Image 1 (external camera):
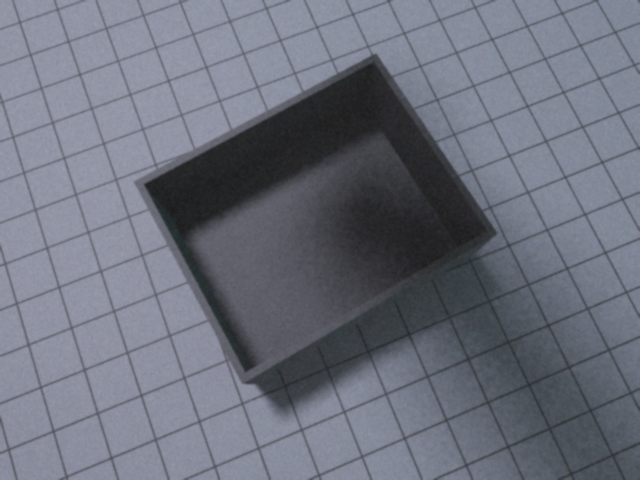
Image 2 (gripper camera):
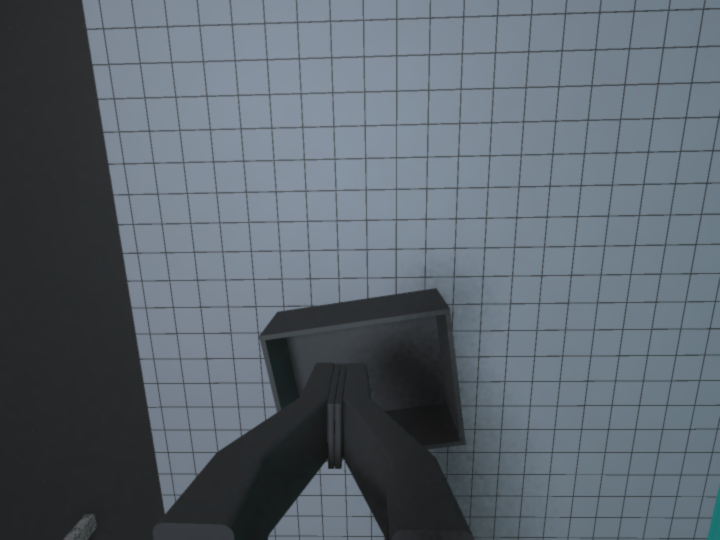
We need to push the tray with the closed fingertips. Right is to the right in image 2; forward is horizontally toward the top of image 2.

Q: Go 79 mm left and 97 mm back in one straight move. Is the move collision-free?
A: Yes.
